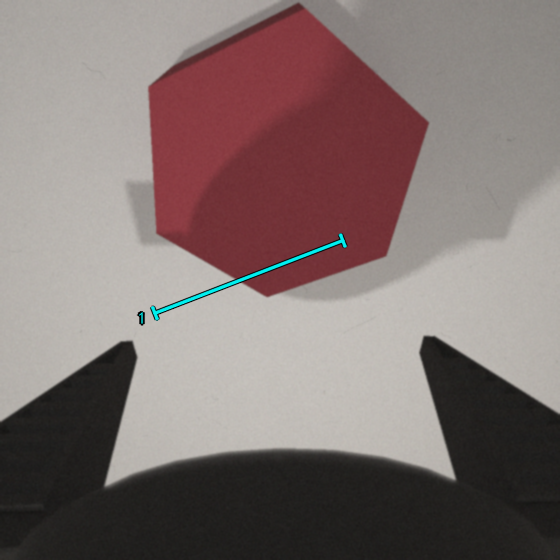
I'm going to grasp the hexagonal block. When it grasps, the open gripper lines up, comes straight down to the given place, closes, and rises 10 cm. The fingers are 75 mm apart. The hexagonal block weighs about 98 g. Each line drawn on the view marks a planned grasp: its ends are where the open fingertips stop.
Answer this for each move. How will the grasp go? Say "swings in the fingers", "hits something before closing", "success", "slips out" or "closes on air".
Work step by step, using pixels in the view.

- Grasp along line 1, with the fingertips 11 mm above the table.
Open fingertips: (154, 313) and (342, 240)
Way in: a finger hits the hexagonal block at (350, 268).
Answer: hits something before closing
